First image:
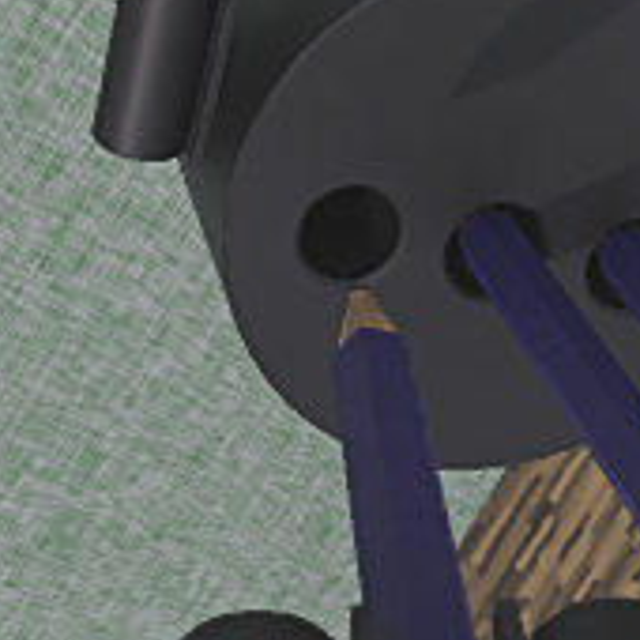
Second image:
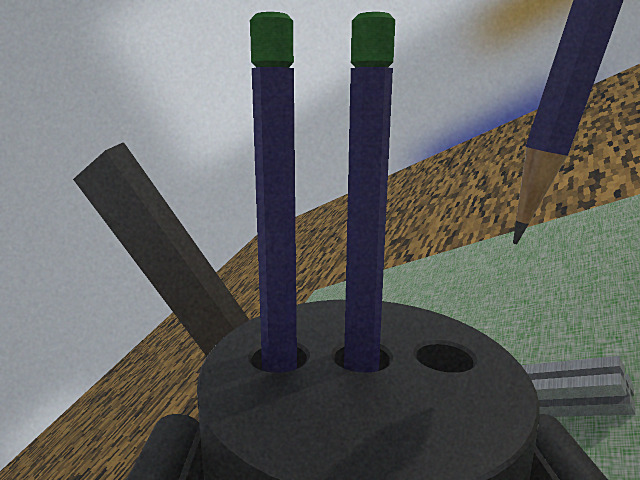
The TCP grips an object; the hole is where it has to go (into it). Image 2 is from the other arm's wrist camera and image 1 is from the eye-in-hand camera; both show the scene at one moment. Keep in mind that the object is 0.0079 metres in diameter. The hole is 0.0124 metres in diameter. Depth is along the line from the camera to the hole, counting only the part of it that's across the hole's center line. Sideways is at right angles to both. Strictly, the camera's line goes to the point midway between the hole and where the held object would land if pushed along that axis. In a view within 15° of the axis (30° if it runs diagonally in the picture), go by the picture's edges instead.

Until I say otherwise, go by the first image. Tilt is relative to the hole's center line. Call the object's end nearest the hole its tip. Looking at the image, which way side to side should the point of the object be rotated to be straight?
Left
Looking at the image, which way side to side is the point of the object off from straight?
Right
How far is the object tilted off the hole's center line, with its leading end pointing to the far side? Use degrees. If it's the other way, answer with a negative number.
8
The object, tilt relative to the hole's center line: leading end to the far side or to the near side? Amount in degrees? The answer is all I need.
8 degrees to the far side
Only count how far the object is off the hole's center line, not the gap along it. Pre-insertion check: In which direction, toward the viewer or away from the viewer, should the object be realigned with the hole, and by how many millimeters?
Away from the viewer, 12.0 mm
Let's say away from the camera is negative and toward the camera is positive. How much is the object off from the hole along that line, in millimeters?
+12.0 mm
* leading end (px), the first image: [358, 282]
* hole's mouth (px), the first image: [352, 237]
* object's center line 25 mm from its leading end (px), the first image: [379, 403]
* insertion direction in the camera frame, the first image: [-0.18, -0.34, 0.92]
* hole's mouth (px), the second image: [444, 355]
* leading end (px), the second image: [515, 243]
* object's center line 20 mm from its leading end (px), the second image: [551, 137]
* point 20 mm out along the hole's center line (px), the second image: [452, 271]
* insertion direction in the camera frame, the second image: [0.00, 0.96, 0.28]
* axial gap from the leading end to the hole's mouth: 28.8 mm
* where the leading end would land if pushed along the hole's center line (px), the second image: [497, 376]
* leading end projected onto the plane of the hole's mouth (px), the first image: [297, 163]
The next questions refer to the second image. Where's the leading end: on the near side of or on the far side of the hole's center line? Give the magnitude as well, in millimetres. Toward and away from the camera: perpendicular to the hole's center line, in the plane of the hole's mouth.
4.8 mm to the near side
